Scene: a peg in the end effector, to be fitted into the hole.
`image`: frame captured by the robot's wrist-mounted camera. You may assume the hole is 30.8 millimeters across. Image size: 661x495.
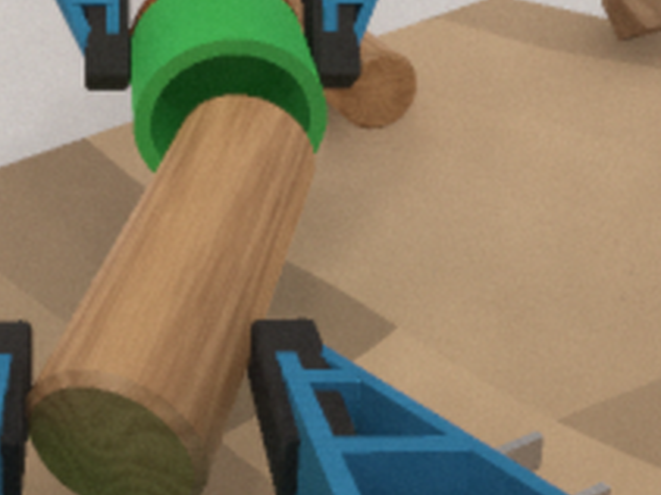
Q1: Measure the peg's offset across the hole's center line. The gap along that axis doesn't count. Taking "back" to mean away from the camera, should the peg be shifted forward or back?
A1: forward
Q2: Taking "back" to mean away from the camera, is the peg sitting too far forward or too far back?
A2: too far back
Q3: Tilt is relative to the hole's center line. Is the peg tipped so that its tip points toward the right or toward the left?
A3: Its tip points toward the right.
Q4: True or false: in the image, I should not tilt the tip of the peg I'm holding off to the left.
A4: False
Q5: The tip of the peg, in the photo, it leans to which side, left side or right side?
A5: right
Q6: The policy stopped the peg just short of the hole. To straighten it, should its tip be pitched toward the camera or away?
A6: Its tip should be pitched toward the camera.
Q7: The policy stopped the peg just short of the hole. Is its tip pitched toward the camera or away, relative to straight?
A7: Its tip is pitched away from the camera.
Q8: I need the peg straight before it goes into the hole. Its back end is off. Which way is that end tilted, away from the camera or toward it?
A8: Toward the camera.
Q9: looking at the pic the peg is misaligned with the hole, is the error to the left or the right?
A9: to the right
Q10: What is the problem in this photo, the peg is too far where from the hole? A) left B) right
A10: B
